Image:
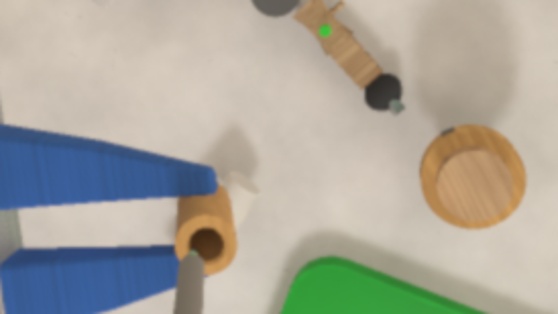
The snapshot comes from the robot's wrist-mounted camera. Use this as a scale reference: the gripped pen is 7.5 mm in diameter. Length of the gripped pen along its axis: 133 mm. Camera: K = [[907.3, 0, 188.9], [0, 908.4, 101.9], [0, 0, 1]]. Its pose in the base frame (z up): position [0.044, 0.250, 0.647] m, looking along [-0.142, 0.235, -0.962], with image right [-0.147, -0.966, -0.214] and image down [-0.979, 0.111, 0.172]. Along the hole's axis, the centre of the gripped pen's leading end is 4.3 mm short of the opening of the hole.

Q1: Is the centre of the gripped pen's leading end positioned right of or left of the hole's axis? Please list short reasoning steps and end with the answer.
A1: Leading end at x=193, y=250, hole at x=206, y=245
Gap along the axis ≈ 4.3 mm
Pushed straight in, it lands at x=193, y=245
Its miss has a component of 13.1 px left
Scale that way ≈ 3.29 px/mm
Offset = 13.1 / 3.29 = 4.0 mm
Answer: Left
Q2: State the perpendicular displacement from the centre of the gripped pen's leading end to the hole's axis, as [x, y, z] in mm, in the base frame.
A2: [-0.4, -3.9, -0.9]
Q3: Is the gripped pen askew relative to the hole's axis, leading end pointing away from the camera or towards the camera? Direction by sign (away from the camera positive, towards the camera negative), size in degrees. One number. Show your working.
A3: If it were straight, the gripped pen would be seen about 18° from end-on
It's seen about 21° from end-on
Its tail end leans 21 - 18 = 3° away from the camera, so its leading end points towards the camera
Answer: -3
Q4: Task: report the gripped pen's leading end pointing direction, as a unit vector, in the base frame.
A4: [0.05, 0.18, -0.98]
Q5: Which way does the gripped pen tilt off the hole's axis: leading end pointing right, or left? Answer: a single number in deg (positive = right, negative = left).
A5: 2
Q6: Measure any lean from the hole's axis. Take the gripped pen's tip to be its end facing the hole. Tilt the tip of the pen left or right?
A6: Left
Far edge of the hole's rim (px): x=206, y=262
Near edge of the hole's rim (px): x=205, y=228
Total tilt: 3°
